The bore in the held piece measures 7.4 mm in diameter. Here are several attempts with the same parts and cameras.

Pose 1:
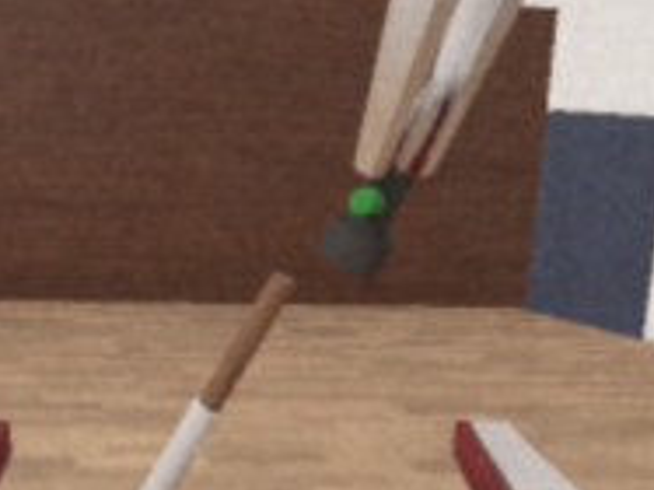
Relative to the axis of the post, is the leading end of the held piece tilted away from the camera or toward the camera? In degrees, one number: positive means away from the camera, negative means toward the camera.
-1
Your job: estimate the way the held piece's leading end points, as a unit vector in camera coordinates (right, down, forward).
[-0.41, 0.84, 0.36]

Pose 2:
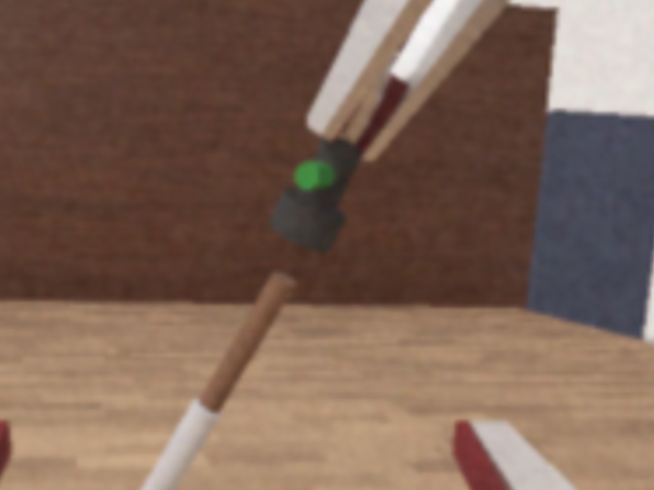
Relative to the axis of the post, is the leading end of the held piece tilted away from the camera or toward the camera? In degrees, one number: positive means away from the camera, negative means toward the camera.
+2
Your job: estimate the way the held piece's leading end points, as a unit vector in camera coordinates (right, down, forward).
[-0.40, 0.82, 0.41]

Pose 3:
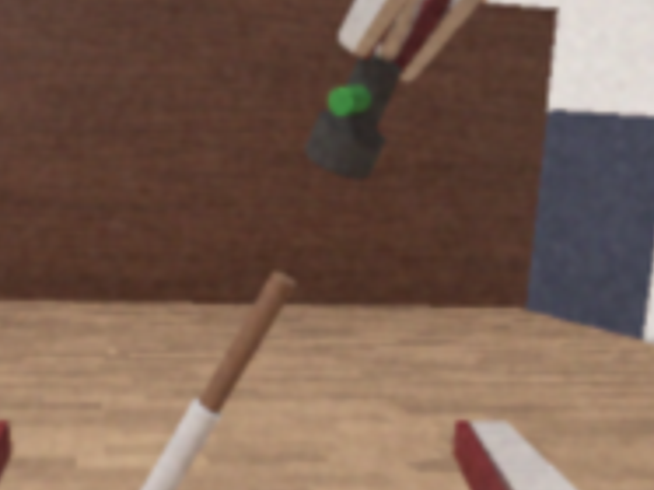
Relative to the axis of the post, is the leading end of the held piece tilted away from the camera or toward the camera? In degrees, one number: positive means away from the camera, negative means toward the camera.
+11
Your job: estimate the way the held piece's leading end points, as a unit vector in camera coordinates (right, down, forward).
[-0.33, 0.77, 0.54]

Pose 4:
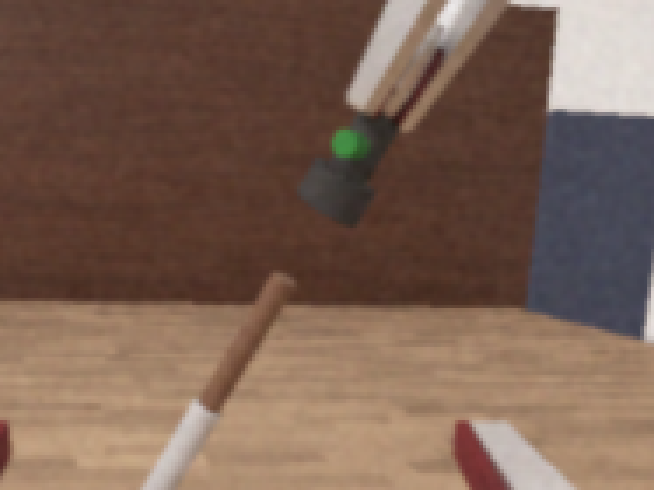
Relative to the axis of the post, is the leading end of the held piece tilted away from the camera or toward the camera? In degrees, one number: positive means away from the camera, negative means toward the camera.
0
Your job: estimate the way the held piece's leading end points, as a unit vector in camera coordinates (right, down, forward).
[-0.48, 0.80, 0.38]

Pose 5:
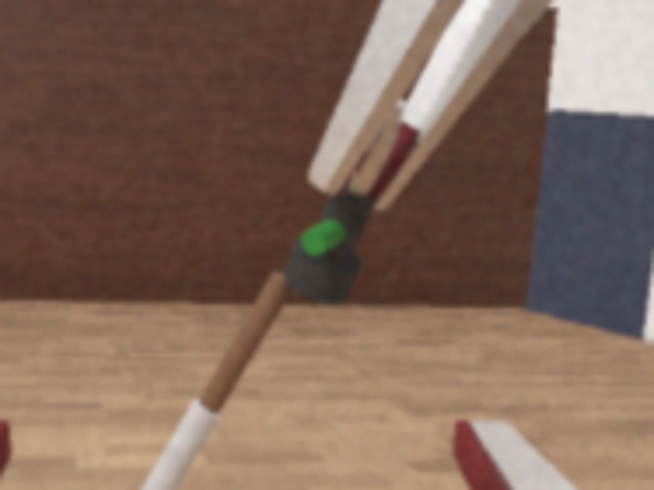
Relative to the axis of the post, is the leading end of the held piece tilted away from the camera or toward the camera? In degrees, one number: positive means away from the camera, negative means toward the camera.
+14
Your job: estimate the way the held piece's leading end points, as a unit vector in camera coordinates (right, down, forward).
[-0.31, 0.75, 0.59]

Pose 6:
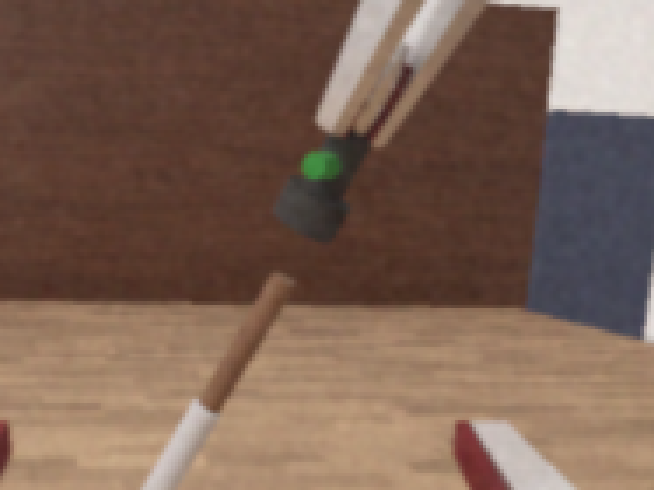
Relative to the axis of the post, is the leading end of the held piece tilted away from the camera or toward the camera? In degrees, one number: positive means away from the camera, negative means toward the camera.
+3
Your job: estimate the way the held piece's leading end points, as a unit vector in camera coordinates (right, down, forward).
[-0.44, 0.79, 0.43]

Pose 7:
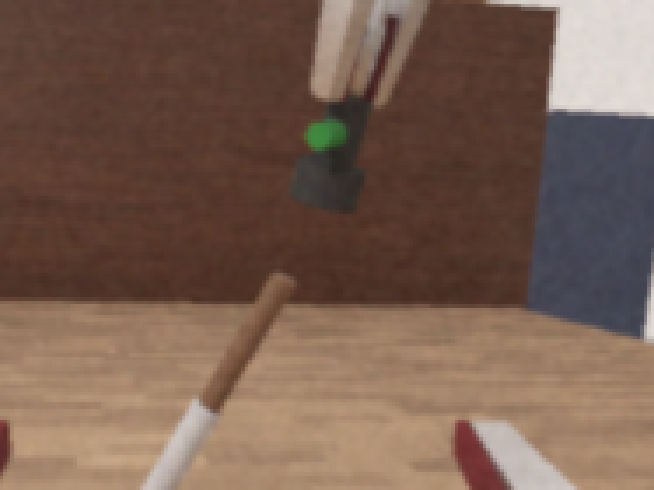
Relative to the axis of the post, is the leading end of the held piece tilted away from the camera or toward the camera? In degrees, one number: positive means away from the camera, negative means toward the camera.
+4
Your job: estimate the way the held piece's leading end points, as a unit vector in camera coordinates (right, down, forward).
[-0.23, 0.88, 0.42]

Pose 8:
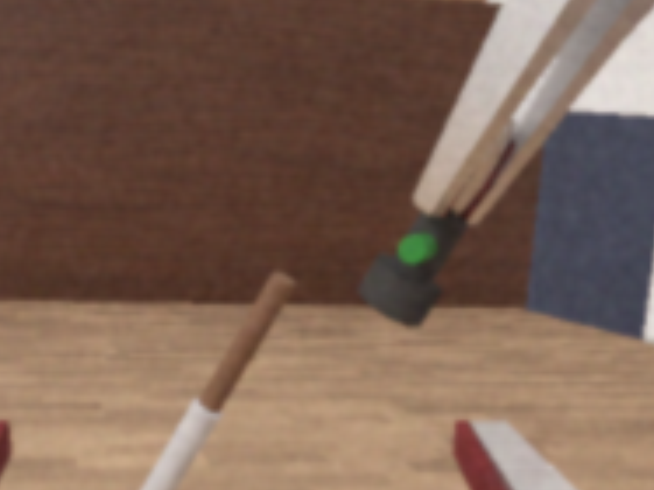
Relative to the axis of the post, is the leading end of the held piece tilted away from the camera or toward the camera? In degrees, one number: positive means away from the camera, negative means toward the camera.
+2
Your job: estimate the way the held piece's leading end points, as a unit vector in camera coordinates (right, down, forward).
[-0.45, 0.80, 0.41]
